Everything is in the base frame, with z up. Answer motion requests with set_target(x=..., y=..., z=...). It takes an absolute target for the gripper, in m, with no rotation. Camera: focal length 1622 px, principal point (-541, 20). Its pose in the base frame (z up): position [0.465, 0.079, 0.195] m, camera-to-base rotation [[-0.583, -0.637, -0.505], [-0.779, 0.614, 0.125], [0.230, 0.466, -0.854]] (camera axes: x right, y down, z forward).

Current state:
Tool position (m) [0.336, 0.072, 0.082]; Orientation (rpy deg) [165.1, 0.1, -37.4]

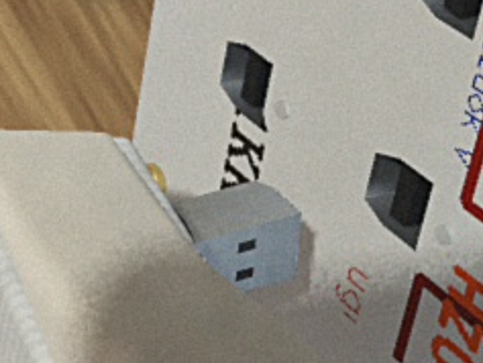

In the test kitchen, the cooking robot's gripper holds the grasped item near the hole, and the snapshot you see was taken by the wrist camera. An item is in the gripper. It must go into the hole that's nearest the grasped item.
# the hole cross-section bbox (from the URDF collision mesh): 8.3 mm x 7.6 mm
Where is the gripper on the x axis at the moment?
0.336 m
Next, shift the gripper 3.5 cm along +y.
set_target(x=0.336, y=0.107, z=0.082)
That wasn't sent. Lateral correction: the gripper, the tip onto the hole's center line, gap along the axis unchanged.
set_target(x=0.336, y=0.072, z=0.082)
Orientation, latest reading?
[165.1, 0.1, -37.4]
